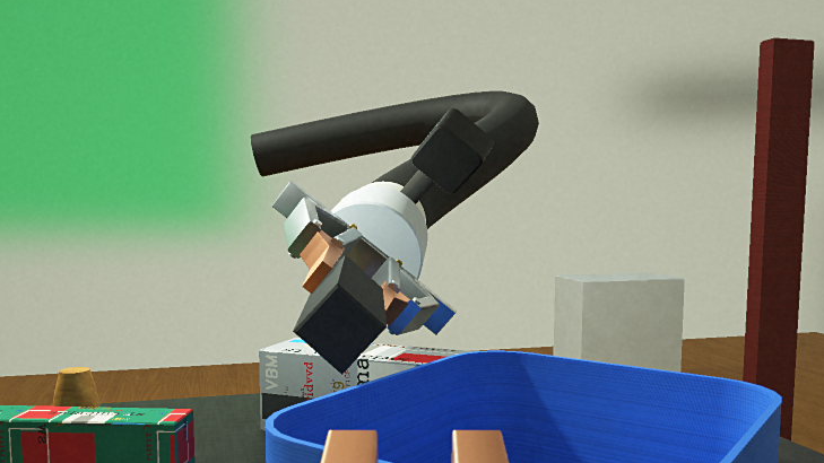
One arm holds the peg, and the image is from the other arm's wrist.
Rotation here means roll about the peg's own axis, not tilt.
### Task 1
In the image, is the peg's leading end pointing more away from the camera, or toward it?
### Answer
Toward
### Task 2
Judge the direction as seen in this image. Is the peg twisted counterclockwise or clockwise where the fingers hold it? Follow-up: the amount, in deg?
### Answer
4° clockwise
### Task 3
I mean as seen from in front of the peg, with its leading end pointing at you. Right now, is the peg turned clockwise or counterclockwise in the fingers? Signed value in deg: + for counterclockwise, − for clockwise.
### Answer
-4
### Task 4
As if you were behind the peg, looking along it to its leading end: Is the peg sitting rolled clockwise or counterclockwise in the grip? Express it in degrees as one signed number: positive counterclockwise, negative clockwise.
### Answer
4
